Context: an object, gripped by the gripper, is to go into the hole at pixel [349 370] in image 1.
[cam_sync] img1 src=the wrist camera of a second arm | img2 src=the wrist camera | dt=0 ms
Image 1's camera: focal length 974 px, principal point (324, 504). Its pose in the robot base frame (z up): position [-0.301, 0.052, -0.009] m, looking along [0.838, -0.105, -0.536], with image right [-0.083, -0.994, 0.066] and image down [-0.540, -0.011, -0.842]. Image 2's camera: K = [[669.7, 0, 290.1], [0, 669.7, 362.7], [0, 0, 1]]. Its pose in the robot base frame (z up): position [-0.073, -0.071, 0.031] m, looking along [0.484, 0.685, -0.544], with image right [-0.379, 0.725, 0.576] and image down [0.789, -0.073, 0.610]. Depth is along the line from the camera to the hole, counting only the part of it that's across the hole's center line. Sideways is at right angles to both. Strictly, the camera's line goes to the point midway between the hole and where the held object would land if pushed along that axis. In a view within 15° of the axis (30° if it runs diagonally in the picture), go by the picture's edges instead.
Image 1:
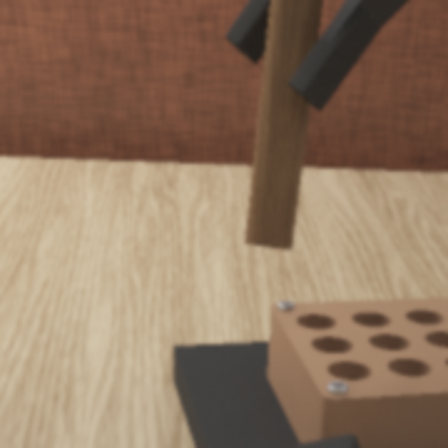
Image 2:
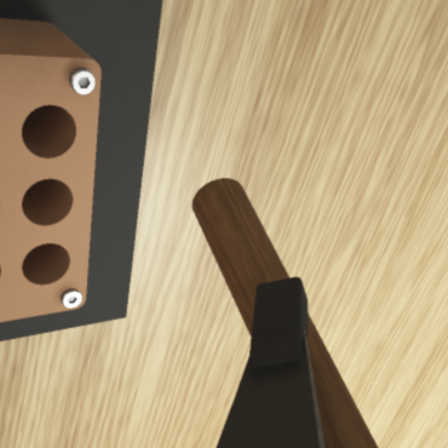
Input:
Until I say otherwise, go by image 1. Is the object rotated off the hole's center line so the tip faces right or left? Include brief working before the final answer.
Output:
Tip at (268, 246)
50 mm back along its center line: (289, 65)
If it were straight, that would be at (274, 64)
The difference has a component of 12.9 px right
At about 3.62 px/mm, that's 12.9 / 3.62 = 3.6 mm
Its back end leans asin(3.6 / 50) = 4° that way, so its tip points left
Answer: Left
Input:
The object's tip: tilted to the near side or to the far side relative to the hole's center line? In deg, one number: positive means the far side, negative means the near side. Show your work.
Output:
If it were straight, the object would be seen about 72° from end-on
It's seen about 88° from end-on
Its back end leans 88 - 72 = 16° to the far side, so its tip points to the near side
Answer: -16
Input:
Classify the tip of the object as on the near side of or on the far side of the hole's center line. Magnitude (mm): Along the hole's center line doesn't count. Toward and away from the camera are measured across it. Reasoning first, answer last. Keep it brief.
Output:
Image 1: tip at (268, 246), hole at (349, 370)
Image 2: tip at (218, 199), hole at (49, 132)
Let g be the gap along the axis, d the offset away from image 1's camera, and s the offset to the right in image 1
s ≈ -27.6 mm
In image 1 it looks 34.3 mm out along the axis: 0.91 g + 0.41 d + 0.02 s = 34.3
In image 2 it looks 21.0 mm across the axis (right is positive): -0.84 d - 0.54 s = 21.0
Solving: g = 41.6 mm, d = -7.3 mm
Answer: Near side, 7.3 mm
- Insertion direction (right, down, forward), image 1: [-0.07, 0.84, 0.54]
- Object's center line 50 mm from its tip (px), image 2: (292, 350)
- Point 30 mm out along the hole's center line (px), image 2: (96, 183)
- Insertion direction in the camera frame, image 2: [-0.58, -0.61, 0.54]
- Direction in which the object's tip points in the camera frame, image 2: [-0.39, -0.80, 0.46]
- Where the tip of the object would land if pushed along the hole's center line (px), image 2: (145, 132)
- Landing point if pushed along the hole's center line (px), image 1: (263, 374)
